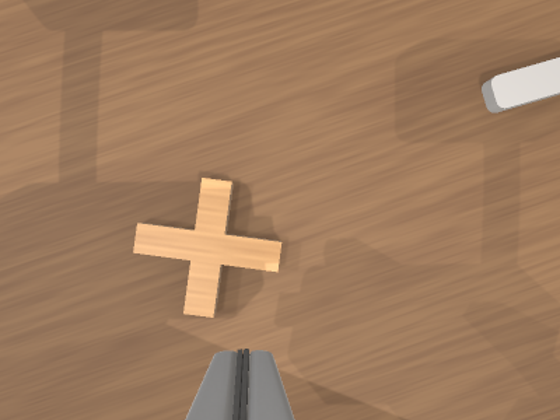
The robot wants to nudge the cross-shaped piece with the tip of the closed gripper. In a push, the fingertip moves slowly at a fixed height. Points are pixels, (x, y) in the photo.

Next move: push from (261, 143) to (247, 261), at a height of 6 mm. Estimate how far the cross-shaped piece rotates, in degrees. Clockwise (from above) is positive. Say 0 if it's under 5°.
30

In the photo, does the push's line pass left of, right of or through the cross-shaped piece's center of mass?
Right of it

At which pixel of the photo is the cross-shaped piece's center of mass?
(209, 246)
